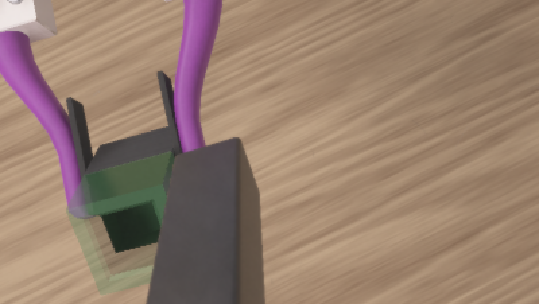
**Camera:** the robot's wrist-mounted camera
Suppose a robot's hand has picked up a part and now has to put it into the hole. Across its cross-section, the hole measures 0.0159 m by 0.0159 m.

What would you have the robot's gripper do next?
Shift the part 16 mm left and 26 mm away from the camera. Then slide it straight in.

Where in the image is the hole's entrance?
[130, 241]

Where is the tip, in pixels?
[217, 176]

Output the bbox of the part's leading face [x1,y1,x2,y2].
[173, 135, 261, 215]

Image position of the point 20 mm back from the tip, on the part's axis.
[214, 218]

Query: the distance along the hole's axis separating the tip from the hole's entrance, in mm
9

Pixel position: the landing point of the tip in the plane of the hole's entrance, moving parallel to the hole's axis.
[219, 159]
